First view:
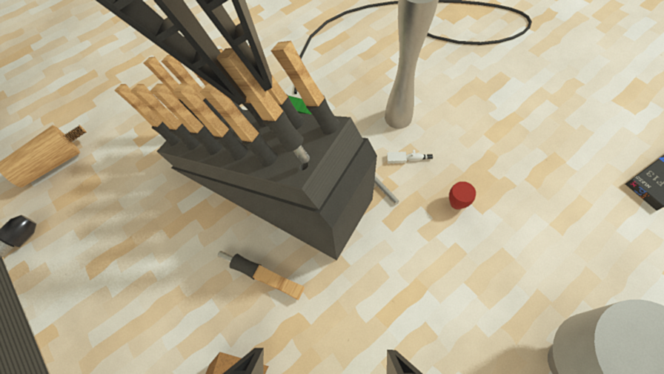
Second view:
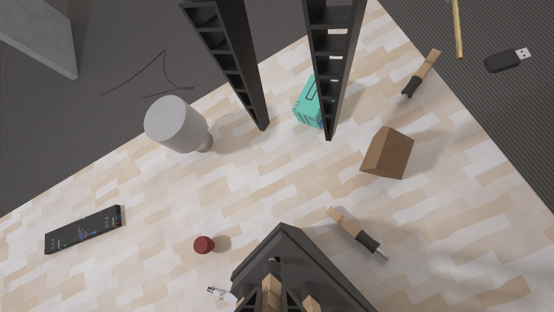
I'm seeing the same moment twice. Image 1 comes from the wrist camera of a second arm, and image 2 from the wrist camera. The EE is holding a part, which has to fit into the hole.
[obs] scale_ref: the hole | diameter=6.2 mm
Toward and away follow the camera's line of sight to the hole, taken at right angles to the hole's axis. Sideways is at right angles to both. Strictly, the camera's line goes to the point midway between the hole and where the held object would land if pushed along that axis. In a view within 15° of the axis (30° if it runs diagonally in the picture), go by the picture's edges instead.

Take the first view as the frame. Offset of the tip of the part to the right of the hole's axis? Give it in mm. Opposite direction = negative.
3.3

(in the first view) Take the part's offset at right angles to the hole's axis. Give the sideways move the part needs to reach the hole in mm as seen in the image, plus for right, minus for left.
-3.3 mm

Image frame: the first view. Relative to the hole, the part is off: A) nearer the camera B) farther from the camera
A
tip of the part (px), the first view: (305, 159)
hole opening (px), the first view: (303, 166)
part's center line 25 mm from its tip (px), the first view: (284, 130)
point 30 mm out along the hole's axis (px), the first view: (278, 132)
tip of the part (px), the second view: (272, 261)
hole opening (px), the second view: (277, 260)
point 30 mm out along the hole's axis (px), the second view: (277, 276)
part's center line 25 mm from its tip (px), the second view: (272, 274)
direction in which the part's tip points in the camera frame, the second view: [-0.01, -0.02, 1.00]
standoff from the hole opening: 4.7 mm
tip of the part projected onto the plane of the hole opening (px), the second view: (272, 259)
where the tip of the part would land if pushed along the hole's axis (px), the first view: (309, 164)

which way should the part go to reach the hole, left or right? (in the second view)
right

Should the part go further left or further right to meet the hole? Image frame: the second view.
right
